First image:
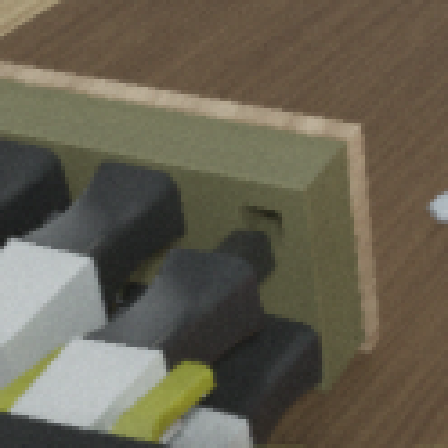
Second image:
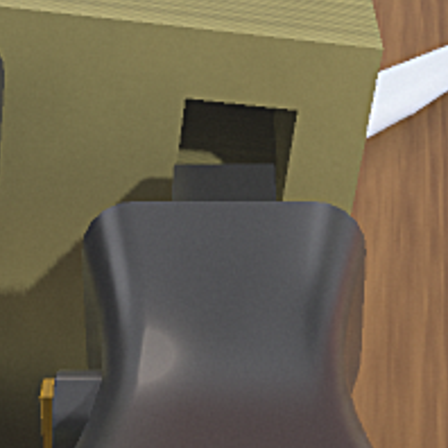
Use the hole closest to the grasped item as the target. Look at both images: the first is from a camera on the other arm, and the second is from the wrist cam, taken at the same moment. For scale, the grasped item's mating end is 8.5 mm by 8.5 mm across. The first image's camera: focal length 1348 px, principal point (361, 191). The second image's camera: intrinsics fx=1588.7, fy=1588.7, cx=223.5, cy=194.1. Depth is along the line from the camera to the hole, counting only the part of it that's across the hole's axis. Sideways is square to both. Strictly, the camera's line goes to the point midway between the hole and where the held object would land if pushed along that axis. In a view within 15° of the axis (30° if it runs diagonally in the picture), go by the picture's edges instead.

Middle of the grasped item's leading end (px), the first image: (256, 246)
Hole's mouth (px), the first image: (263, 226)
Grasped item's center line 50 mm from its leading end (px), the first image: (122, 387)
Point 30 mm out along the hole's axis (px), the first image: (191, 309)
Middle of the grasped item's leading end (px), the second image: (224, 205)
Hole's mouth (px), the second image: (234, 153)
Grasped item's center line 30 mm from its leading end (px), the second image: (224, 409)
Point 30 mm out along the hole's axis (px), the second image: (242, 358)
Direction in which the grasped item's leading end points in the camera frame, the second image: [0.00, -0.47, 0.89]
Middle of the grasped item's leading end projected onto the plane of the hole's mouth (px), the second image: (223, 187)
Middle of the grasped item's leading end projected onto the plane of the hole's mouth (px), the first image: (262, 238)
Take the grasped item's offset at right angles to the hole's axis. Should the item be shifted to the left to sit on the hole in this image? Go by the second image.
No
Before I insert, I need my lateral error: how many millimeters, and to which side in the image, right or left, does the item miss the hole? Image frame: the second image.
1 mm, left
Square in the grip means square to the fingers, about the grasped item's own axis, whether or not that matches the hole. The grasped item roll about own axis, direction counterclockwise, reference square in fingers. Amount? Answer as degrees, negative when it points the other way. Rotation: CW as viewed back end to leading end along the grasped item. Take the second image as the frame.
0.0
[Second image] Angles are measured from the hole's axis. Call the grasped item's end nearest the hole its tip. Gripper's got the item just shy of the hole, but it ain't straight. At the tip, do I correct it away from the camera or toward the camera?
Toward
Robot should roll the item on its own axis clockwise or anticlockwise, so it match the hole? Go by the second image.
clockwise
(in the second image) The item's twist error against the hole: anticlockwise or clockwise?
The twist error is anticlockwise.
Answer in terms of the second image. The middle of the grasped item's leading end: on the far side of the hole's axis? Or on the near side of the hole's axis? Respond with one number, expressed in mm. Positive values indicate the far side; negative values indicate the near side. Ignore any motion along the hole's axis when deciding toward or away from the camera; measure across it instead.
+3
